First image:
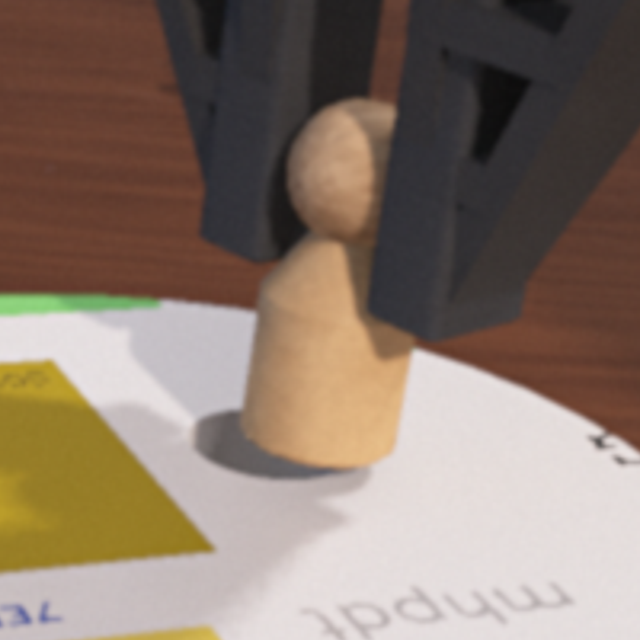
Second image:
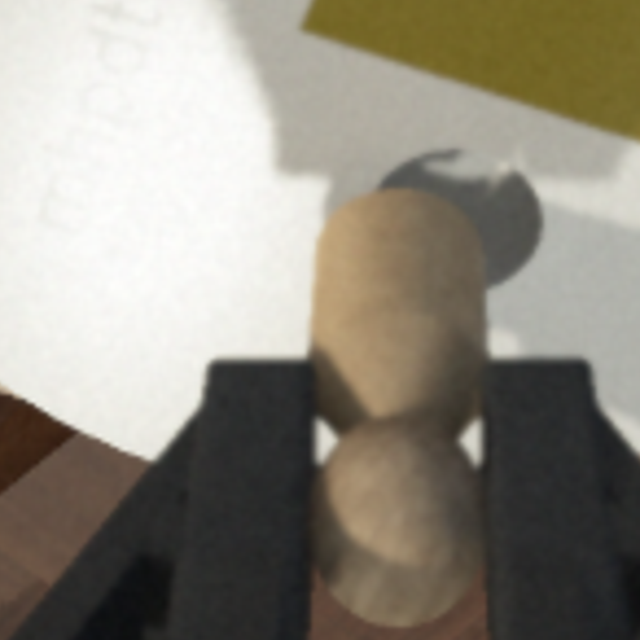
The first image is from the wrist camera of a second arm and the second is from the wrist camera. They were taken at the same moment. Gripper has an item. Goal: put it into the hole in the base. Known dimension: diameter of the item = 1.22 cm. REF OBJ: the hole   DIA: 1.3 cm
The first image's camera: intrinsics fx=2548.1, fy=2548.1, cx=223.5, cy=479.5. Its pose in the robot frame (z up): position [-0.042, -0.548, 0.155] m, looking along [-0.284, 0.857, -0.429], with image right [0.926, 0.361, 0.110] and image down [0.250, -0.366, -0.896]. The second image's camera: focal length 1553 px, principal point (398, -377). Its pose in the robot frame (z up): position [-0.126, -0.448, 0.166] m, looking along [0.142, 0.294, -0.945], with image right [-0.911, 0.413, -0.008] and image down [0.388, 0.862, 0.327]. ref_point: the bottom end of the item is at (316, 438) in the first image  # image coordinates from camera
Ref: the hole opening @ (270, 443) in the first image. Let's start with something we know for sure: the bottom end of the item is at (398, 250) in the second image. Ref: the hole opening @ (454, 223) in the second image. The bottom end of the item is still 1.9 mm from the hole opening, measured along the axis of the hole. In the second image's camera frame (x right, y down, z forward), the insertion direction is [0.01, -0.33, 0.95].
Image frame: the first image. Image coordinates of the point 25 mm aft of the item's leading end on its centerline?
(368, 127)

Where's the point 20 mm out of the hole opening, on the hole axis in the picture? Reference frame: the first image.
(301, 203)

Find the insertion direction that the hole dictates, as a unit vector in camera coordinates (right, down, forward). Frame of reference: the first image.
[-0.11, 0.90, 0.43]

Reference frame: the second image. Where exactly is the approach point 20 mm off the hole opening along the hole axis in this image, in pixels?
(462, 449)

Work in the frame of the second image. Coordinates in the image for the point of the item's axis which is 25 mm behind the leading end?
(398, 574)

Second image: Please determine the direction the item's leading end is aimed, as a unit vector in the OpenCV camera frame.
[0.00, -0.37, 0.93]

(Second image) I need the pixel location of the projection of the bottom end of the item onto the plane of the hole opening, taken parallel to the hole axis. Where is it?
(399, 232)

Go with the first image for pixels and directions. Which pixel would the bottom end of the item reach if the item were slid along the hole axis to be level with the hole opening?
(313, 460)

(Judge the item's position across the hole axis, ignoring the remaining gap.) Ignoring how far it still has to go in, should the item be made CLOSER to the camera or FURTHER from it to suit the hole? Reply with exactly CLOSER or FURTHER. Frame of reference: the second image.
CLOSER

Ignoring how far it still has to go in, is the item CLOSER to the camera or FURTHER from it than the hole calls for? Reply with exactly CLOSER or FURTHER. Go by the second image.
FURTHER

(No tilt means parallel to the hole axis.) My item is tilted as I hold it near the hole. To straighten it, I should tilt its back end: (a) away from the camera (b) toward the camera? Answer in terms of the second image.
b

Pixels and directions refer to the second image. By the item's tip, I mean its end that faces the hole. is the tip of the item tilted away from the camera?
no

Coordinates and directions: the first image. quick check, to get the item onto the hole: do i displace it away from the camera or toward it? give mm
away from the camera, 2.1 mm
